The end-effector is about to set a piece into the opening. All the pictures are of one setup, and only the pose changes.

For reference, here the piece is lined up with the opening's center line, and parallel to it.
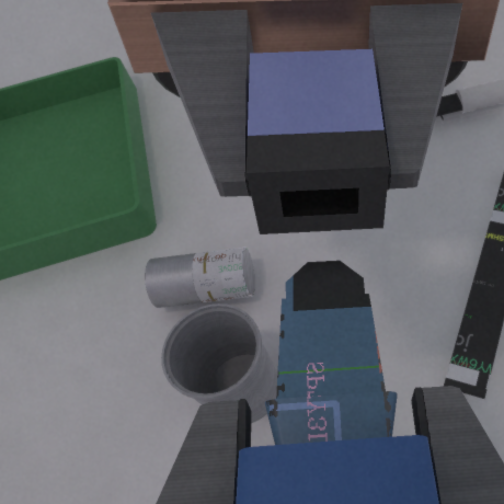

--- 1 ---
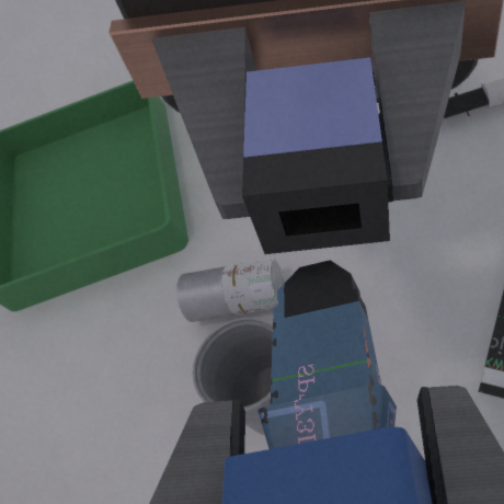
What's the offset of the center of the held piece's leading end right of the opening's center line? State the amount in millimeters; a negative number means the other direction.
-1
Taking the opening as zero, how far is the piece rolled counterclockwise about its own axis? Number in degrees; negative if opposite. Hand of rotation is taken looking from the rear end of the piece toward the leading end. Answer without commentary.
10
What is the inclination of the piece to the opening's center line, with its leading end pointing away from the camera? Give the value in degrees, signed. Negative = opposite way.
1
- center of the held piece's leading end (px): (317, 267)
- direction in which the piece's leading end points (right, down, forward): [-0.11, -0.84, 0.53]

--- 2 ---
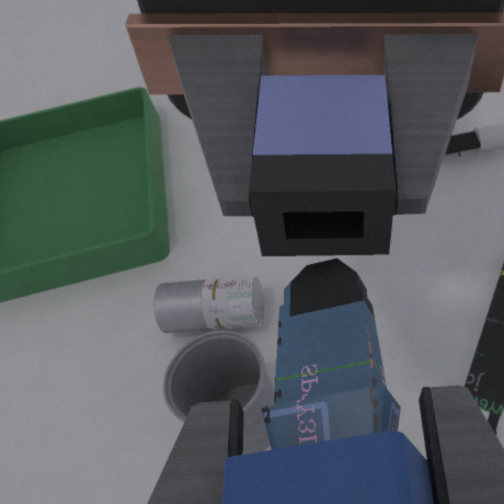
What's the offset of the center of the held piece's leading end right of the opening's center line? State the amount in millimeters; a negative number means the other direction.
0
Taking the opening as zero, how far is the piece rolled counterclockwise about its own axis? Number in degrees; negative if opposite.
18
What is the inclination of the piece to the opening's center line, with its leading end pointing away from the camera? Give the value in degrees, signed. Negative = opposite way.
-4
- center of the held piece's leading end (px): (324, 265)
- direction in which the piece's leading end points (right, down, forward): [-0.08, -0.86, 0.51]

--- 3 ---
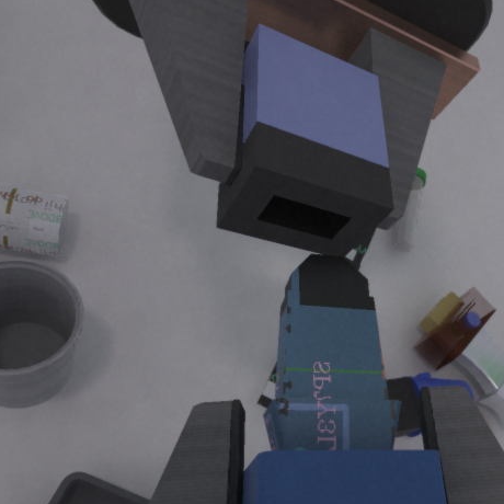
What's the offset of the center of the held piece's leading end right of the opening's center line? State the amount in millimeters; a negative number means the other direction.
4
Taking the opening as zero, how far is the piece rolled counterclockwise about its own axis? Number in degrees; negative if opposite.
14
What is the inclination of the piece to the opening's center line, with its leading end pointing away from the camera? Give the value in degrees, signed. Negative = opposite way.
-3
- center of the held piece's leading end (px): (325, 258)
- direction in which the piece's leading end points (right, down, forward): [-0.06, -0.90, 0.44]

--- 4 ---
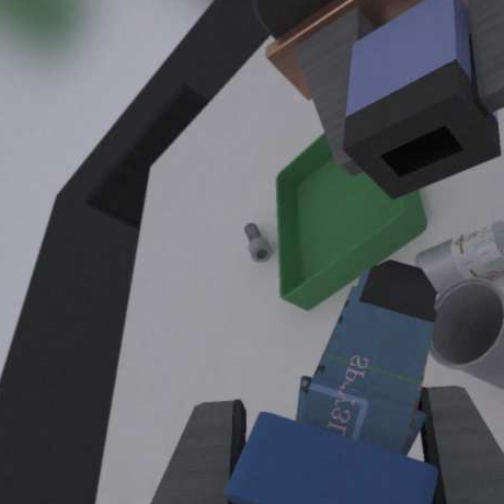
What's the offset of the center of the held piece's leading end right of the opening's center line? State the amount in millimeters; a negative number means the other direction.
-3
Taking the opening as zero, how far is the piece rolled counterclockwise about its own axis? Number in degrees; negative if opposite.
-39
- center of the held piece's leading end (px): (404, 267)
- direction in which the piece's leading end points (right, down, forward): [0.29, -0.83, 0.48]

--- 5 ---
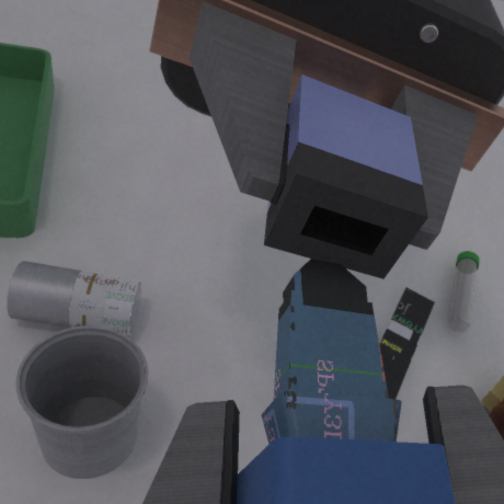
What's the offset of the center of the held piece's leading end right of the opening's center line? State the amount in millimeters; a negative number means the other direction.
-5
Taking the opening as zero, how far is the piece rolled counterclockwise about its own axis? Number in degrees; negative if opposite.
0
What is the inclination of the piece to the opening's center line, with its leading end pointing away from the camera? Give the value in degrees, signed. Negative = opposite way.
-10
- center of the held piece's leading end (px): (323, 265)
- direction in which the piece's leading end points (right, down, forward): [-0.08, -0.86, 0.51]

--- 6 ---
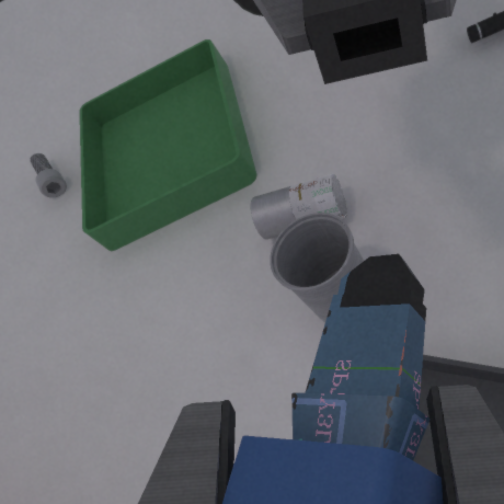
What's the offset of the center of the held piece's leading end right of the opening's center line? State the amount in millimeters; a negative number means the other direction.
-2
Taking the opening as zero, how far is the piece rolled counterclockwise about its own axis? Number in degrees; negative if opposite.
16
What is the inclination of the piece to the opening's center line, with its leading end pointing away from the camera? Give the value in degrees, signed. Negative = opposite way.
-4
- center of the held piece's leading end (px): (387, 258)
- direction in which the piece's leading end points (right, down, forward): [0.18, -0.88, 0.43]

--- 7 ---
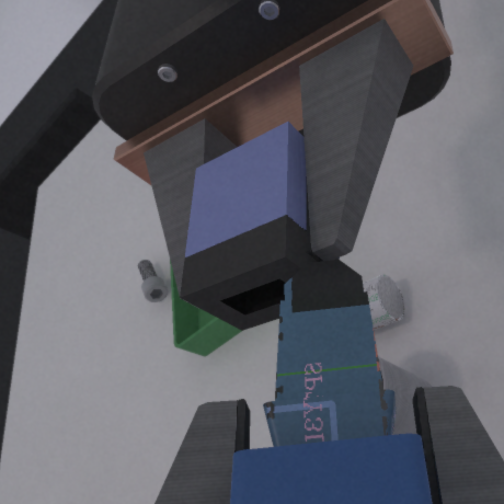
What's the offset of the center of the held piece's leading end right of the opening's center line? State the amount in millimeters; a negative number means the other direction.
13
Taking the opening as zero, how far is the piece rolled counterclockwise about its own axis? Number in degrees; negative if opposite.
-26
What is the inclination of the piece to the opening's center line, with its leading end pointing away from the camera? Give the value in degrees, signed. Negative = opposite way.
1
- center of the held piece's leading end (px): (323, 265)
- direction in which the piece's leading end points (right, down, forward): [-0.08, -0.86, 0.51]
